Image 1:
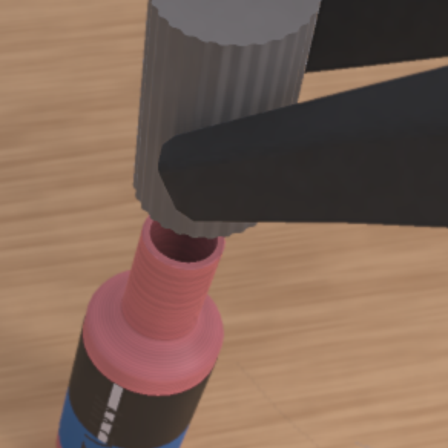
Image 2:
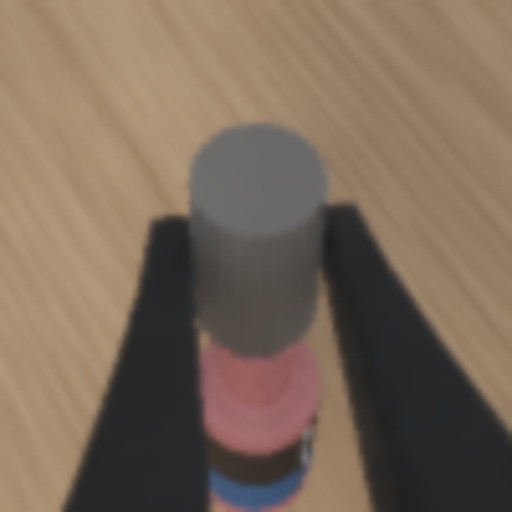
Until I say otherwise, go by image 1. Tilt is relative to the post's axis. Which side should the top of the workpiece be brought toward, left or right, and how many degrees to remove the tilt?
Right, 7°
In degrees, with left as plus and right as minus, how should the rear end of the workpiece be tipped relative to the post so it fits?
-7°
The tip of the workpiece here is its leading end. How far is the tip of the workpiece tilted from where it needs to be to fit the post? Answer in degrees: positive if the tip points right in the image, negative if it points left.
+7°
